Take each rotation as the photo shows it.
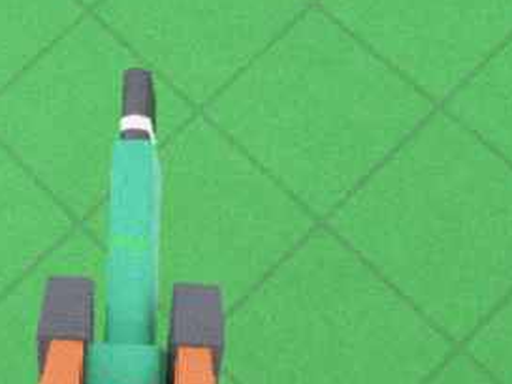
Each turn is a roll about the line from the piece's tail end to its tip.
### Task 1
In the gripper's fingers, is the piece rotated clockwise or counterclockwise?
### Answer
counterclockwise
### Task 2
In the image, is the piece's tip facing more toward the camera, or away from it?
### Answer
away
